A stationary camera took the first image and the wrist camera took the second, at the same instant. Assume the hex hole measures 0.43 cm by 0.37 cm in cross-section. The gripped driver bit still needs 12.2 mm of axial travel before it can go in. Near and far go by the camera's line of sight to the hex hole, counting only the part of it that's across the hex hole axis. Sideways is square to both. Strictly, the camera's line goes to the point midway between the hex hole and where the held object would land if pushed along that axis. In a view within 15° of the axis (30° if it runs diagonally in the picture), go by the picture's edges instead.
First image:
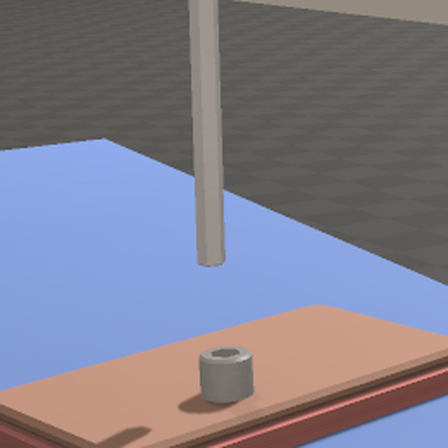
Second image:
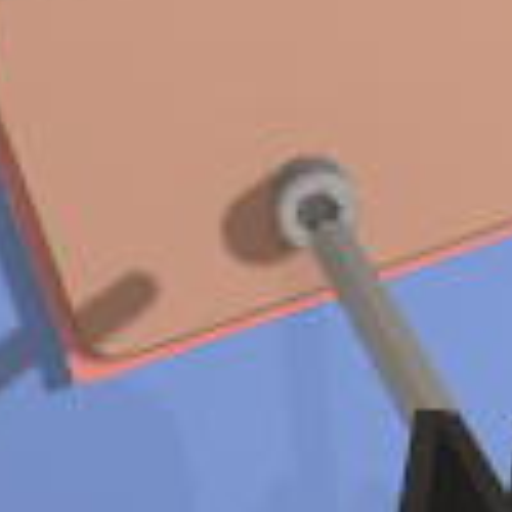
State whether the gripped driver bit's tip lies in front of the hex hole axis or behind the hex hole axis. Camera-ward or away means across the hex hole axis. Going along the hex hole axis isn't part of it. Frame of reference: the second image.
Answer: In front
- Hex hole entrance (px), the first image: (225, 353)
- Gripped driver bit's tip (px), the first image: (211, 264)
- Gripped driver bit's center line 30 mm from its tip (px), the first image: (204, 45)
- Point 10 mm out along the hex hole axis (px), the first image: (221, 281)
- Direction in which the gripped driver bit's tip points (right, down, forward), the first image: [0.02, 1.00, 0.09]
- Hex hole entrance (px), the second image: (318, 214)
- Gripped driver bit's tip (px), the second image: (330, 240)
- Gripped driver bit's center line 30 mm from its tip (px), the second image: (403, 367)
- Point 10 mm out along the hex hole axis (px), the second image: (335, 250)
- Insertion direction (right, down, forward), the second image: [0.03, -0.28, 0.96]
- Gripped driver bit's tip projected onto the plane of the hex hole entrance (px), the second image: (310, 196)
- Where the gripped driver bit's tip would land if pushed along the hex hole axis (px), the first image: (216, 350)
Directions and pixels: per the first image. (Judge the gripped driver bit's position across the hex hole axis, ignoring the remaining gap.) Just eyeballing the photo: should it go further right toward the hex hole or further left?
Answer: It should go further right.
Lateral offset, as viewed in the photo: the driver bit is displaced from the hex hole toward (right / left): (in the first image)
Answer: Left
